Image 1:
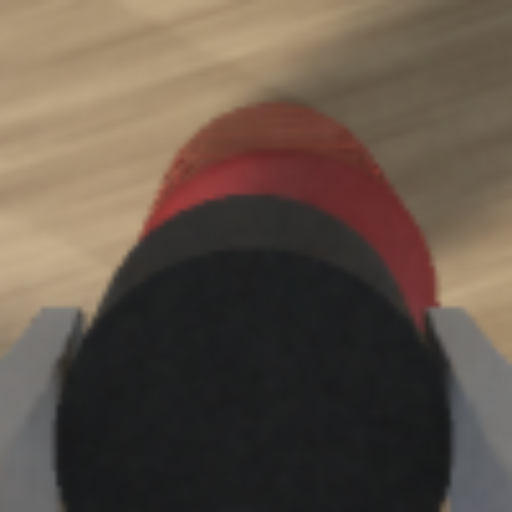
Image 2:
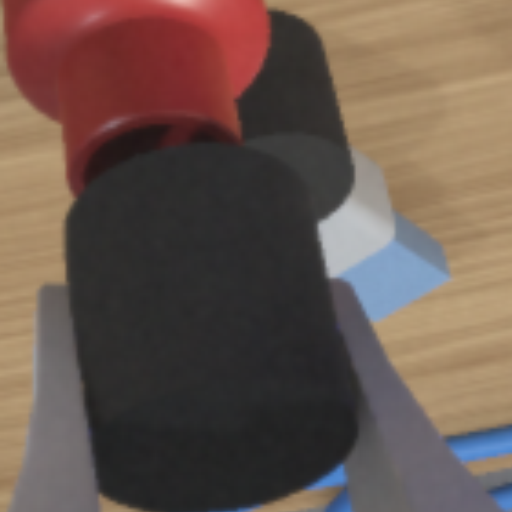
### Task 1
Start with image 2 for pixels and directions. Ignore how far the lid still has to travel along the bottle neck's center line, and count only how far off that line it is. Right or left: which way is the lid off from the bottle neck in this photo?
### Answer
It's off to the right.
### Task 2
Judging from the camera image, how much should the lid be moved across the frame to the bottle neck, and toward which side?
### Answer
1.9 mm toward the left
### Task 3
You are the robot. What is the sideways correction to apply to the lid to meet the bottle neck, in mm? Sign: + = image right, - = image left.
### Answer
-1.9 mm
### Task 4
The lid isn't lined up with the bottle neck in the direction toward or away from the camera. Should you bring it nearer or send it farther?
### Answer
Nearer
